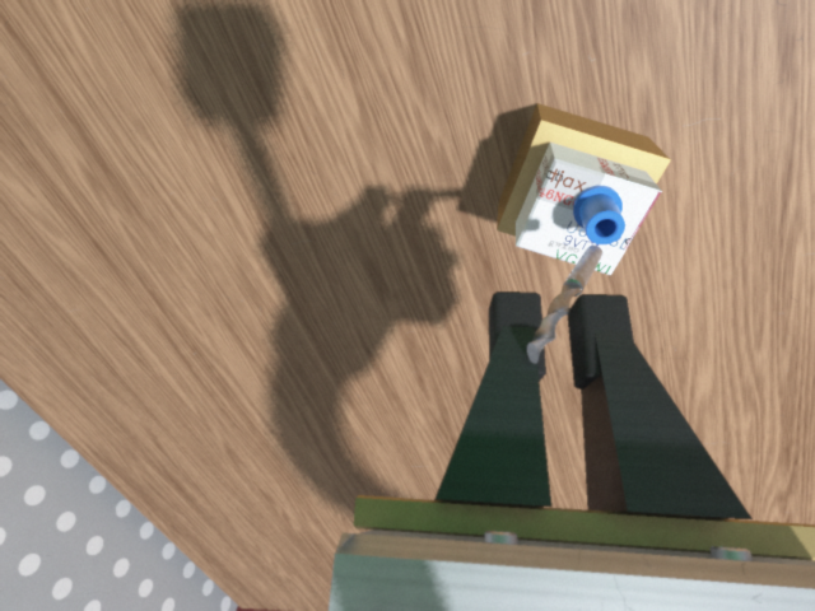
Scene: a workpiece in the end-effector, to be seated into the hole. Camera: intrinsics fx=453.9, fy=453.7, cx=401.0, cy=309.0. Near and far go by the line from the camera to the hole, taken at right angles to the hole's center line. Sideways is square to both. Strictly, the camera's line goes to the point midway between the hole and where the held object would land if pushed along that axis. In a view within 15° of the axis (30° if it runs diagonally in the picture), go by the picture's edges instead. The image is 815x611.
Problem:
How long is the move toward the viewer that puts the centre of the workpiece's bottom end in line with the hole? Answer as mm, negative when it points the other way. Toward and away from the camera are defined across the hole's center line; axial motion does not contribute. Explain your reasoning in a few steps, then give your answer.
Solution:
Leading end at (594, 252), hole at (605, 228)
Gap along the axis ≈ 11.6 mm
Pushed straight in, it lands at (589, 236)
Its miss has a component of 1.1 px away from the viewer
Scale that way ≈ 2.78 px/mm
Offset = 1.1 / 2.78 = 0.4 mm
Answer: 0.4

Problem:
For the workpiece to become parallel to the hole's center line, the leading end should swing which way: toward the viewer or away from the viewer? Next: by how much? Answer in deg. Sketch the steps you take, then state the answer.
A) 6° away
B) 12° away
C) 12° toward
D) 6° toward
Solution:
Leading end at (594, 252)
50 mm back along its center line: (546, 331)
If it were straight, that would be at (628, 358)
The difference has a component of 38.7 px toward the viewer
At about 3.67 px/mm, that's 38.7 / 3.67 = 10.5 mm
Its tail end leans asin(10.5 / 50) = 12° that way, so its leading end points away from the viewer
Answer: C

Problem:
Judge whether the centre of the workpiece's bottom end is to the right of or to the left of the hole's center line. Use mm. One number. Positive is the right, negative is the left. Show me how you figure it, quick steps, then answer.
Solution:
Leading end at (594, 252), hole at (605, 228)
Gap along the axis ≈ 11.6 mm
Pushed straight in, it lands at (589, 236)
Its miss has a component of 18.0 px to the left
Scale that way ≈ 3.43 px/mm
Offset = 18.0 / 3.43 = 5.2 mm
Answer: -5.2

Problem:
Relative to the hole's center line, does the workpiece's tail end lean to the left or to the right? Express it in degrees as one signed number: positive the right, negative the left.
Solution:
-16

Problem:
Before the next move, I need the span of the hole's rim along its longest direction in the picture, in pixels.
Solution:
22 px

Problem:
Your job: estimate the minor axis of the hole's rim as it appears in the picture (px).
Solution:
18 px

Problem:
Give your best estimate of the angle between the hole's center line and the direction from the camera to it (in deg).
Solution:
26°

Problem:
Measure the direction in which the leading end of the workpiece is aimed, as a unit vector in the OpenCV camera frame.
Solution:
[0.52, -0.44, 0.73]

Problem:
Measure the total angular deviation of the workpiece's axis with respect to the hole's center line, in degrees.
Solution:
20°
